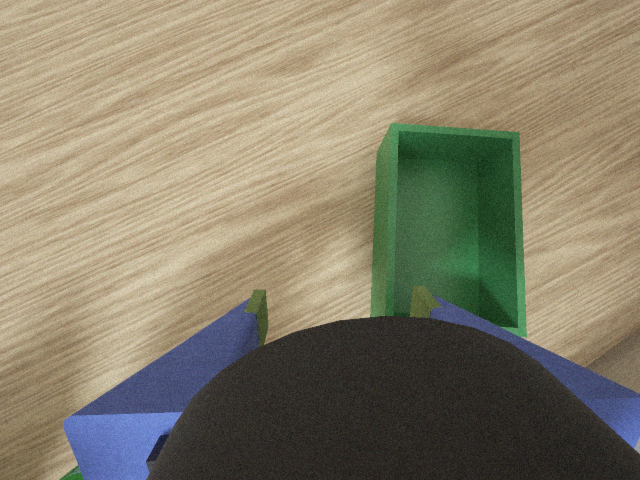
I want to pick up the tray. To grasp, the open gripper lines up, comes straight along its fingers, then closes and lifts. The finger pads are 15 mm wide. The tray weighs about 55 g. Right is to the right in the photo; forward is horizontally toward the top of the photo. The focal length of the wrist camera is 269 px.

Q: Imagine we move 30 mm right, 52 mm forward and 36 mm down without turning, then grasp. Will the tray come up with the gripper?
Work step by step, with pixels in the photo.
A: Open fingertips: (333, 207) and (436, 205)
Their height above the table: 13 mm
Way in: clear.
The fingers overlap it by 26 mm from their tips.
Width at the pads: 5 mm
Once gripped, the pads press on it head-on.
Weight: about 55 g
Center of mass: (436, 231)
The pads can hold that.
Answer: Yes
